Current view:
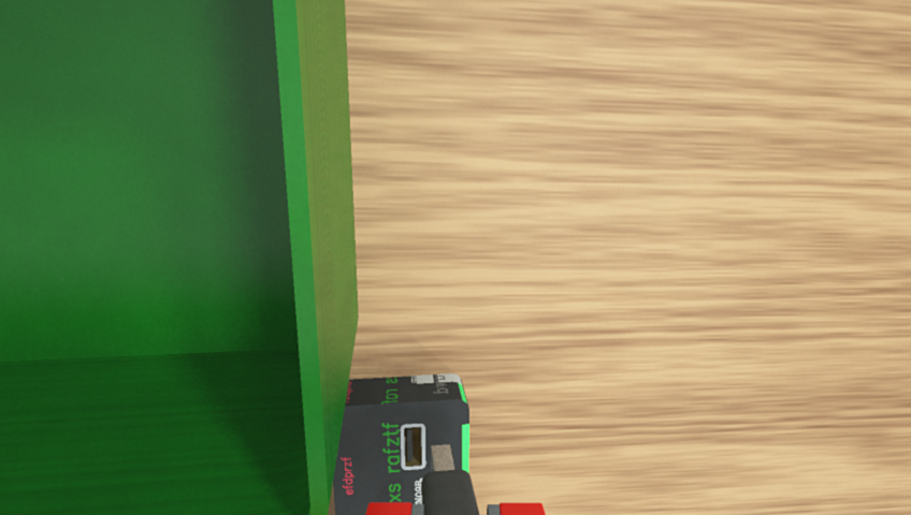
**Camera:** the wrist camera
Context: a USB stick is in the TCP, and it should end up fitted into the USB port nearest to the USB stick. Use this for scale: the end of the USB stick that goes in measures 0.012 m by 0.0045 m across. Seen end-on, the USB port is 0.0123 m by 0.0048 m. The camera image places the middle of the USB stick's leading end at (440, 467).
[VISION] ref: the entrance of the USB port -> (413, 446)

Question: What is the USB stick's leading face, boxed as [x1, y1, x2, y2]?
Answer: [430, 443, 450, 489]

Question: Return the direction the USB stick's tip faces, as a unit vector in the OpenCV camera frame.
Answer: [-0.13, -0.24, 0.96]

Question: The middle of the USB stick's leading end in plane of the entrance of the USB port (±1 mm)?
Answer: No

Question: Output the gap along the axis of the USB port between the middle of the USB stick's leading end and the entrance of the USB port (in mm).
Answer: 21

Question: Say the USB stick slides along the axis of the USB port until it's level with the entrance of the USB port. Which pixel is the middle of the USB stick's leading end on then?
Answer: (433, 419)

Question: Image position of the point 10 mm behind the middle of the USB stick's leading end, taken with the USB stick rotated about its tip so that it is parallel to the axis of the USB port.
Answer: (444, 496)

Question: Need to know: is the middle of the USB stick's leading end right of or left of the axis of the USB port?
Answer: Right

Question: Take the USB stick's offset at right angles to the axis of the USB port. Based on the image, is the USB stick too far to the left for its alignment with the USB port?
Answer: No

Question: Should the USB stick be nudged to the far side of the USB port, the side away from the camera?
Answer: Yes

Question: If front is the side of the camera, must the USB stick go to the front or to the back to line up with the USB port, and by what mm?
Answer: To the back, 8 mm.

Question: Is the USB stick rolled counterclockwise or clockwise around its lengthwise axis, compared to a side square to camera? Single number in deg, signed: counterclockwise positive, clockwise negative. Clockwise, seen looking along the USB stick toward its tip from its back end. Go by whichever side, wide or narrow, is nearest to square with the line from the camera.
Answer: -7

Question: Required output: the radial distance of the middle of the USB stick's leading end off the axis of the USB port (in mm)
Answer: 10
